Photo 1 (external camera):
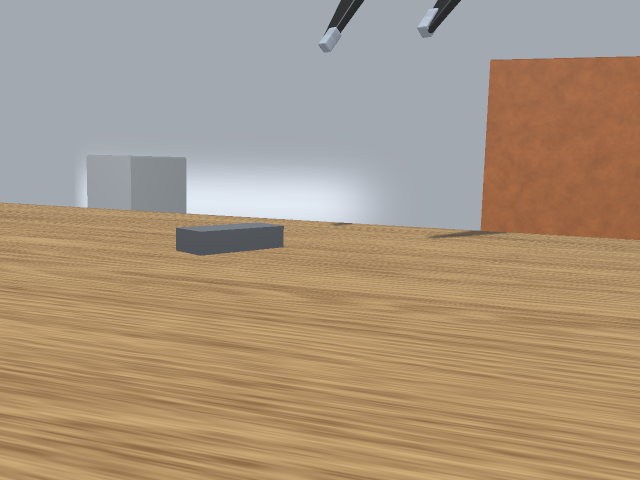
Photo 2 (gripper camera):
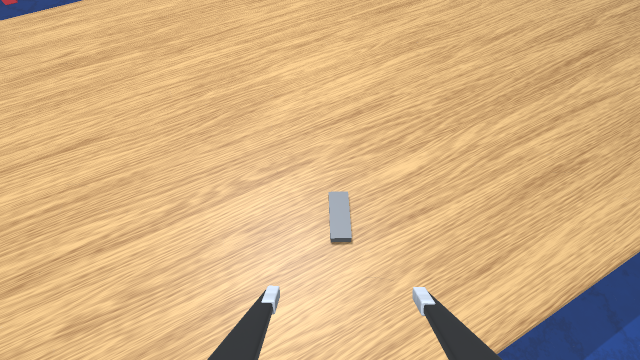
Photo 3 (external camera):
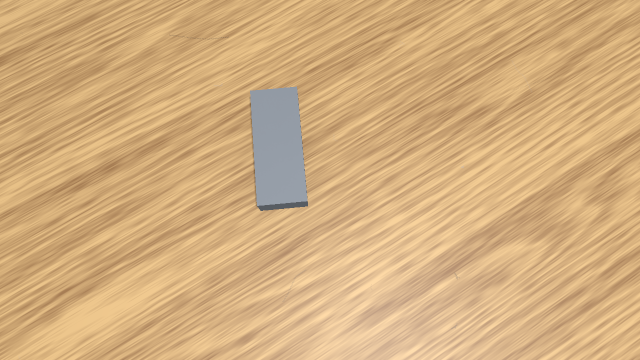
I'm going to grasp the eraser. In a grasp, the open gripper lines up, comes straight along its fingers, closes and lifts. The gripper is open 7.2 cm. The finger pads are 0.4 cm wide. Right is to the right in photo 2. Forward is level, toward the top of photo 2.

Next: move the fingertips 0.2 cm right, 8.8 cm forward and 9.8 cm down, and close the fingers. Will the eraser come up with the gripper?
No.

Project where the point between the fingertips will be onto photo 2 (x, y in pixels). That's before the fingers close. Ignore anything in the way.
[338, 217]

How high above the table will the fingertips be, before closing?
1.8 cm

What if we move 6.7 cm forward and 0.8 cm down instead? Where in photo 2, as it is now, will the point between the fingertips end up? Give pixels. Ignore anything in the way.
[340, 191]

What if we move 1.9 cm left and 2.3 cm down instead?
[311, 299]

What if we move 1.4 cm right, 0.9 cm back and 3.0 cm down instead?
[366, 317]
